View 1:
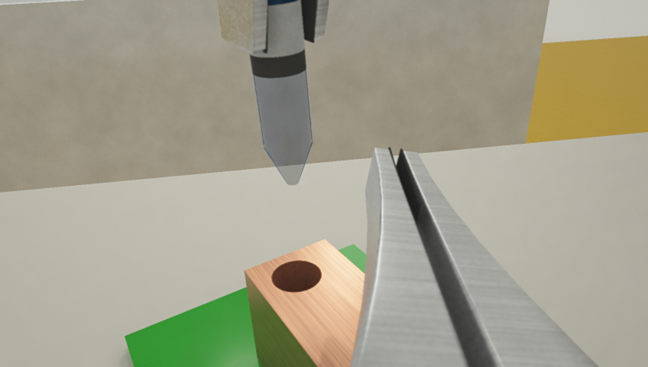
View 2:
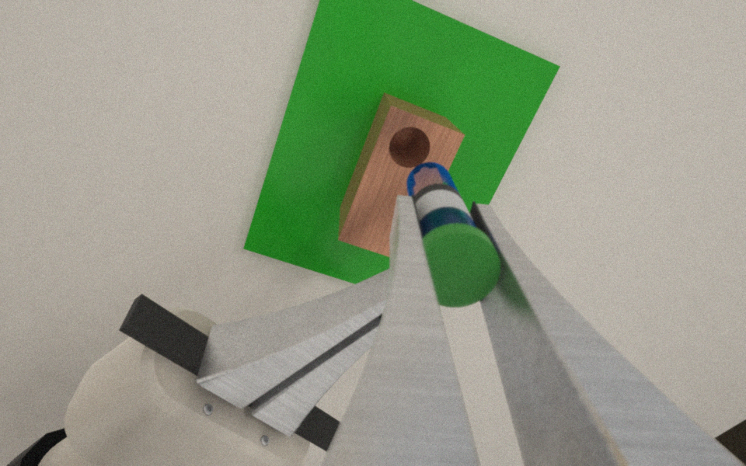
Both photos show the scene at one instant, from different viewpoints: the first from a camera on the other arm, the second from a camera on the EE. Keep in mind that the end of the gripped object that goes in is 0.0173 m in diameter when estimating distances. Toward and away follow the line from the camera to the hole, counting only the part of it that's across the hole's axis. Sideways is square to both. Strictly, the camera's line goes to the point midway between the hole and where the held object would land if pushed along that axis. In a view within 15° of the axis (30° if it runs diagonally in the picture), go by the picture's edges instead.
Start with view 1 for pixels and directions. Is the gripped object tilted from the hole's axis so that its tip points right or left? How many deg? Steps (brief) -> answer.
Tip at (292, 182)
50 mm back along its center line: (276, 43)
If it were straight, that would be at (281, 41)
The difference has a component of 5.0 px left
At about 3.2 px/mm, that's 5.0 / 3.2 = 1.6 mm
Its rear end leans asin(1.6 / 50) = 2° that way, so its tip points right
Final answer: right, 2 deg

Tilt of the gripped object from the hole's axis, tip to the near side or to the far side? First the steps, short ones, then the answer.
If it were straight, the gripped object would be seen about 63° from end-on
It's seen about 61° from end-on
Its rear end leans 63 - 61 = 2° to the near side, so its tip points to the far side
Final answer: far side

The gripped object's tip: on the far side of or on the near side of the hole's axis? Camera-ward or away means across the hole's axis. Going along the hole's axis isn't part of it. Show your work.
View 1: tip at (292, 182), hole at (296, 275)
View 2: tip at (425, 172), hole at (409, 147)
Let g be the gap along the axis, d the offset away from view 1's camera, and s the offset to the right in view 1
s ≈ 1.5 mm
In view 1 it looks 33.3 mm out along the axis: 0.79 g + 0.62 d = 33.3
In view 2 it looks 1.3 mm across the axis (right is positive): 0.96 d + 0.26 s = 1.3
Solving: g = 41.4 mm, d = 0.9 mm
Final answer: far side
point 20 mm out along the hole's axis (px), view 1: (293, 234)
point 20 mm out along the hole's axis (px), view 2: (414, 158)
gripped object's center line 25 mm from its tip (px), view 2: (431, 192)
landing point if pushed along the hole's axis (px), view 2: (412, 148)
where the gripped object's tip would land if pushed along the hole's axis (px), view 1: (300, 273)
